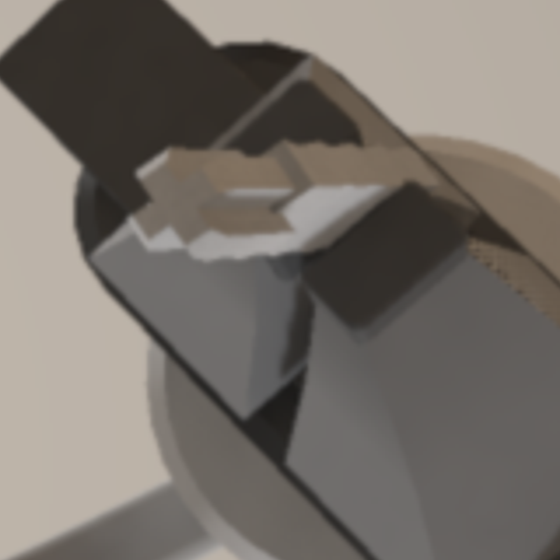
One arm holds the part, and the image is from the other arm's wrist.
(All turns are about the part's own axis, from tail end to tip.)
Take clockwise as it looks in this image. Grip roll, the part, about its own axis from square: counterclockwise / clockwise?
Clockwise
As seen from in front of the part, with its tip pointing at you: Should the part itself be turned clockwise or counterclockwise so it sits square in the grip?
Counterclockwise
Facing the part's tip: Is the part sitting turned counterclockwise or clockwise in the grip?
Clockwise
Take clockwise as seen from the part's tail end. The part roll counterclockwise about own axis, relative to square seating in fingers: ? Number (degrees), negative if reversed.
10
